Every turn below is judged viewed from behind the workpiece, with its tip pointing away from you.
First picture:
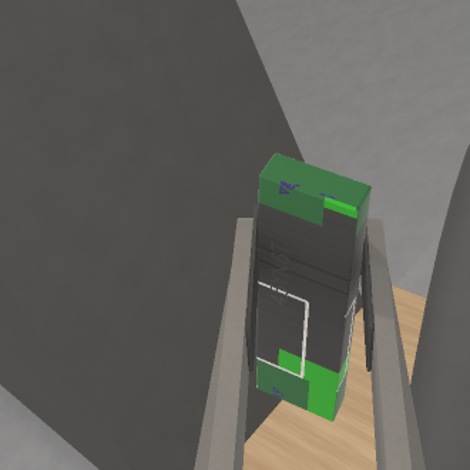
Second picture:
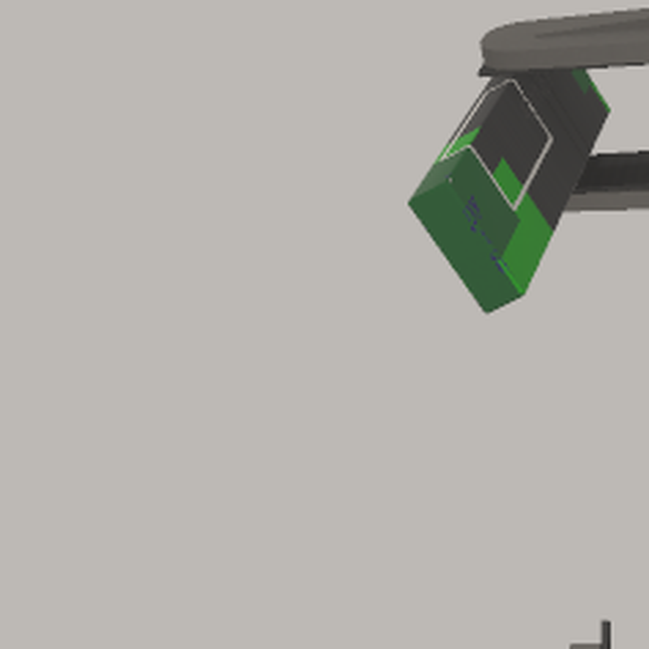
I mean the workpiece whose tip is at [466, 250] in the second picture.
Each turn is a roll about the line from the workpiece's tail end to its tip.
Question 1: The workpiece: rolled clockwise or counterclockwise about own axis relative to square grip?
clockwise
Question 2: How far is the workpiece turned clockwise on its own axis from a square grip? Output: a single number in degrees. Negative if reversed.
24.1
